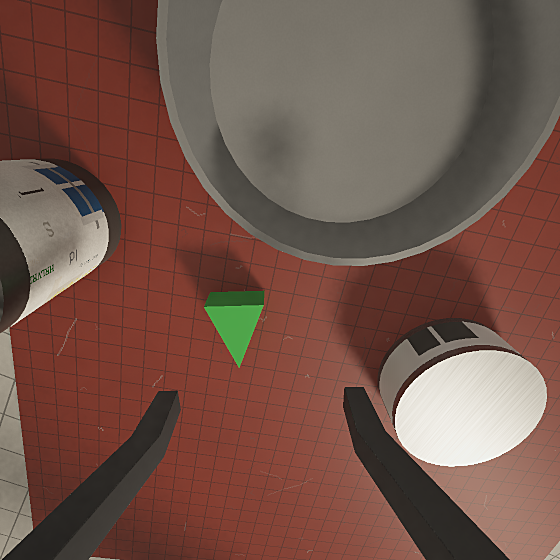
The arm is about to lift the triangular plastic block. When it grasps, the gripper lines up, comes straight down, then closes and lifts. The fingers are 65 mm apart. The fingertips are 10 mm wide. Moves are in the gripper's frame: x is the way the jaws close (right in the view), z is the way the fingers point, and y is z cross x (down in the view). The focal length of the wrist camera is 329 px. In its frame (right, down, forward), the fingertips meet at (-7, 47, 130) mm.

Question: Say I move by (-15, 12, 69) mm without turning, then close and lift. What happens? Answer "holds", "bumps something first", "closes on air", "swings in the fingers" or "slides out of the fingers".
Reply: holds

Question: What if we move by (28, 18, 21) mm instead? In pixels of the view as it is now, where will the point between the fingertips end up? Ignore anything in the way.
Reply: (324, 397)

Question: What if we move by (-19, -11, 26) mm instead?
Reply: (221, 339)
